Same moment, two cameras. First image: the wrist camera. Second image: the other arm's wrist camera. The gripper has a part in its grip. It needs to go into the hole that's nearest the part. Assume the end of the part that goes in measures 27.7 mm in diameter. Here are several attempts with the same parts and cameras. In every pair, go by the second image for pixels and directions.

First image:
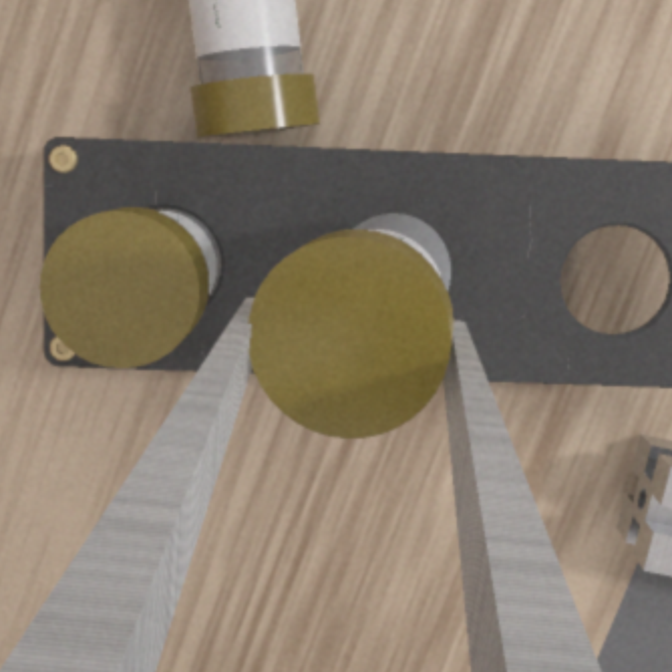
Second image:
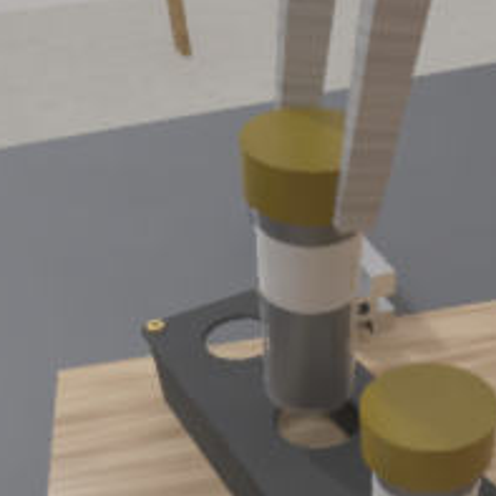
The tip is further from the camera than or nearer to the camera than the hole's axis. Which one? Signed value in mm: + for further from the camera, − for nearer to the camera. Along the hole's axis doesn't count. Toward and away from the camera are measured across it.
-1.0
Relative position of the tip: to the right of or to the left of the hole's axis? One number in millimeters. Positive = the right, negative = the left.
-2.2
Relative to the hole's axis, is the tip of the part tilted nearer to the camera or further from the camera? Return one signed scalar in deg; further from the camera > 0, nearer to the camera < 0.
6
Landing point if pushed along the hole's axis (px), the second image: (312, 419)

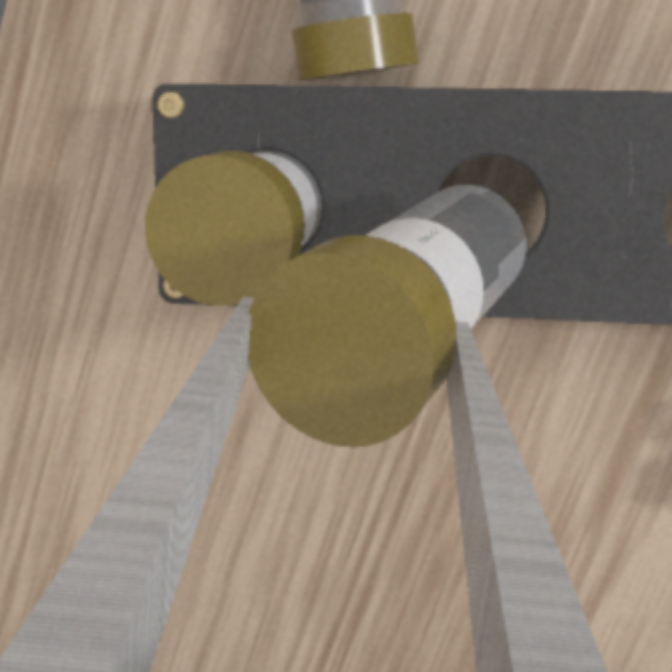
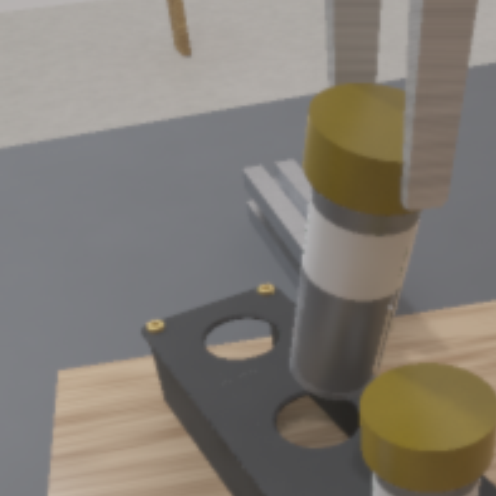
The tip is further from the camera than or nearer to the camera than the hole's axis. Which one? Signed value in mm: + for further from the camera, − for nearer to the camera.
-1.5
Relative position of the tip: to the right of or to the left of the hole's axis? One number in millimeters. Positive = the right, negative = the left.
5.8
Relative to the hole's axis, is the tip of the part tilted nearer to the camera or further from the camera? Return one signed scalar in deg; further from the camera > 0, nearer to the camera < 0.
10
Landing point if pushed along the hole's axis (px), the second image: (336, 418)

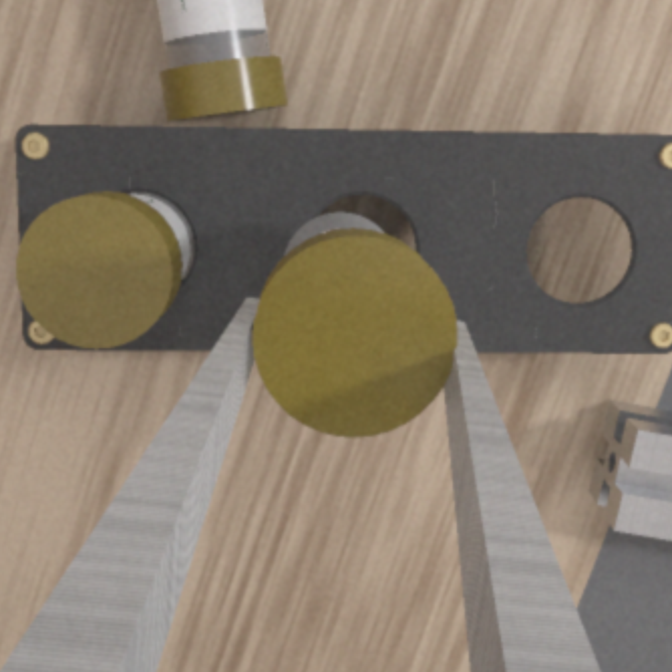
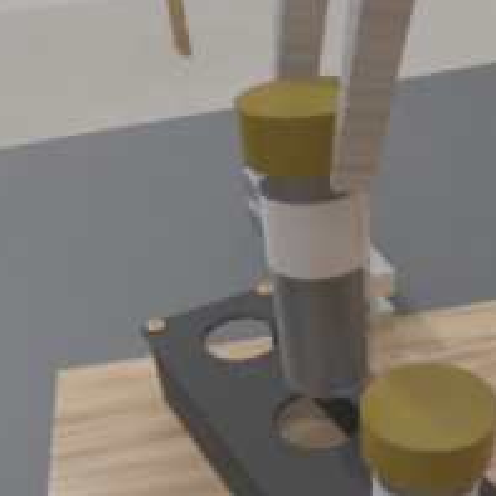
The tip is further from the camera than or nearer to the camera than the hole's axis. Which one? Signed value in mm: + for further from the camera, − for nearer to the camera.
-3.7
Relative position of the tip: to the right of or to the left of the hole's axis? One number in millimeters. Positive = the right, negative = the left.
4.6
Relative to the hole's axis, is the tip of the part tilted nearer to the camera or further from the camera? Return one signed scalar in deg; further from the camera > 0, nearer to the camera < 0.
-2
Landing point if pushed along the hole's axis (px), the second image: (333, 423)

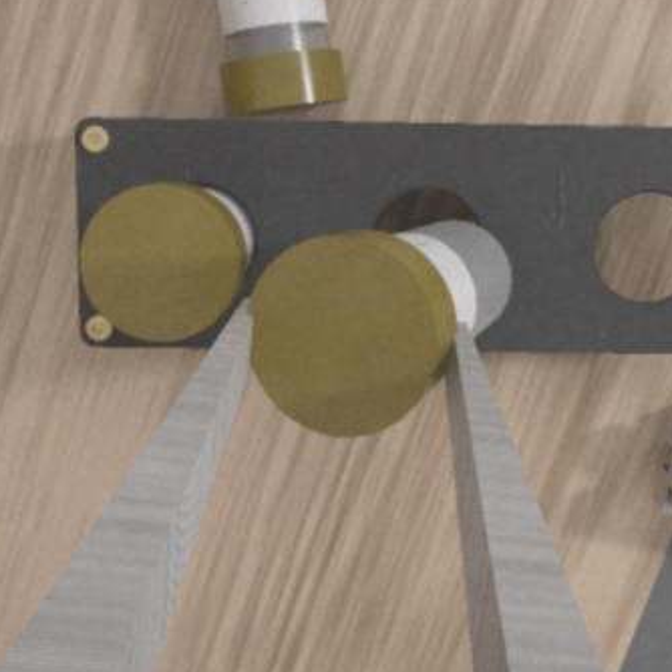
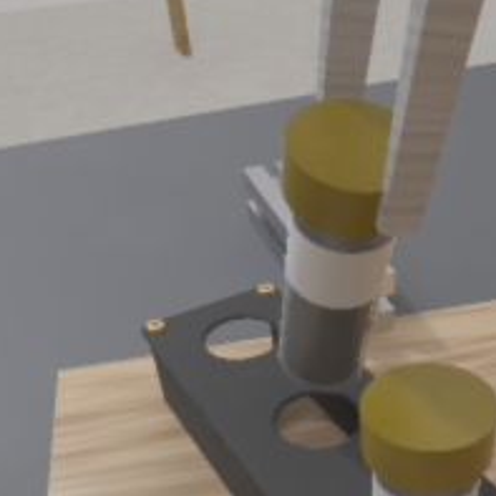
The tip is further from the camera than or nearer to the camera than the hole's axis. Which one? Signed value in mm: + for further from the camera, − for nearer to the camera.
8.6
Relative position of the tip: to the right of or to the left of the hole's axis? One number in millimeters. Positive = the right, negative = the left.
2.3
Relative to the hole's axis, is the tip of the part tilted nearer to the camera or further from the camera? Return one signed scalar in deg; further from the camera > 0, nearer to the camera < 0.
17
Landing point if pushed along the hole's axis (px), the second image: (324, 399)
